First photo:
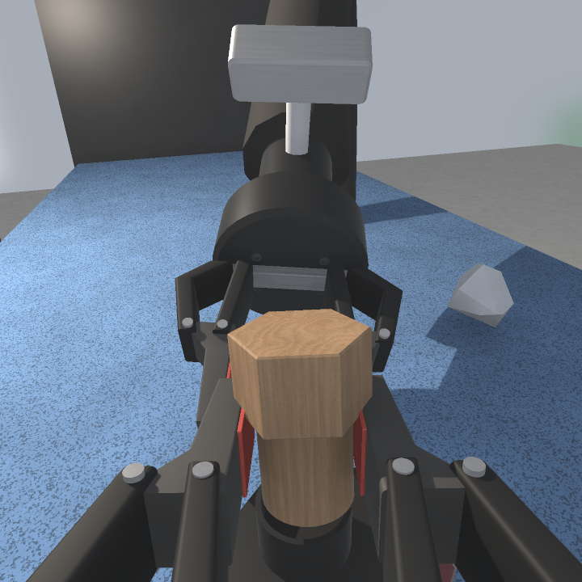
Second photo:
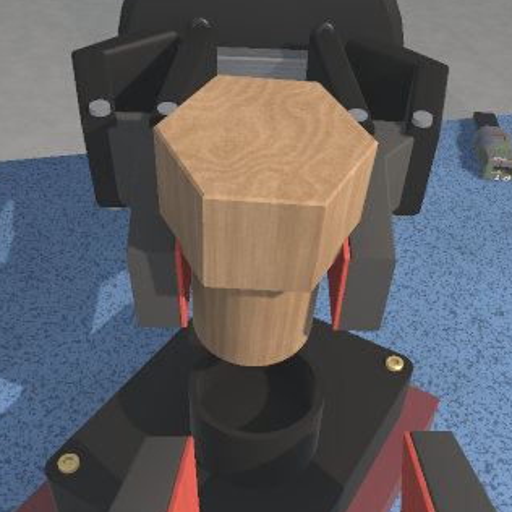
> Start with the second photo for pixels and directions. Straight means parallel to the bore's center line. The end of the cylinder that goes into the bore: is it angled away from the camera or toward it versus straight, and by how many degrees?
Away from the camera, 9°
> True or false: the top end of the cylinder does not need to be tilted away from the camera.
False
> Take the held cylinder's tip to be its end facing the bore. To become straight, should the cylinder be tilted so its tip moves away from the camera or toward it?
It should be tilted so its tip moves toward the camera.
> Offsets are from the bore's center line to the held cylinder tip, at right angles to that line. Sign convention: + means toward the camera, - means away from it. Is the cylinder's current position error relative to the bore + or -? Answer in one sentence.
The error is -.
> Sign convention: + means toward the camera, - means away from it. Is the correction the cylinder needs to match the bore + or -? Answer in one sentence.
The correction is +.
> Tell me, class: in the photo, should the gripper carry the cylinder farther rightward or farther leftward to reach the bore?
It should carry it farther rightward.
